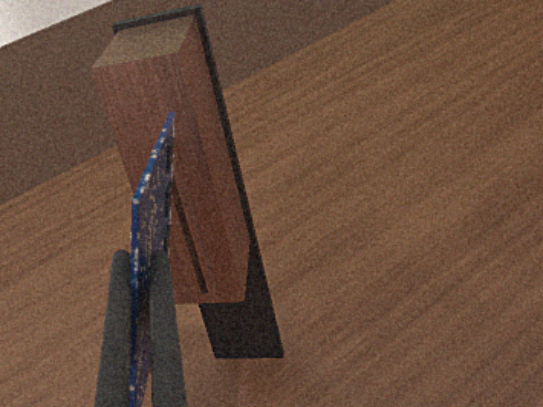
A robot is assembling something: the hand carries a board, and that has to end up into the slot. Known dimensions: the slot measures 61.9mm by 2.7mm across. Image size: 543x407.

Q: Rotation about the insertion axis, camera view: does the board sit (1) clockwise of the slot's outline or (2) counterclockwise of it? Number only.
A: 1
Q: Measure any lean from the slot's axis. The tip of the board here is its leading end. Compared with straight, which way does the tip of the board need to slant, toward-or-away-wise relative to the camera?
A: Toward the camera
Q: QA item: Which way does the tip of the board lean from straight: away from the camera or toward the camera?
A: The tip leans 11° away from the camera.
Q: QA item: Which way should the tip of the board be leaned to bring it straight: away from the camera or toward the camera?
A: The tip should be leaned 11° toward the camera.
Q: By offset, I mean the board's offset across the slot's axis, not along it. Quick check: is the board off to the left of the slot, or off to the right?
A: It's off to the left.
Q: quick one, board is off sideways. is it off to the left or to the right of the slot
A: to the left
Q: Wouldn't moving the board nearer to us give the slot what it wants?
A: No
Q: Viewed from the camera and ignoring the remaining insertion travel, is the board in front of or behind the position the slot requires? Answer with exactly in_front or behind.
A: in_front
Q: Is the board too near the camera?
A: Yes
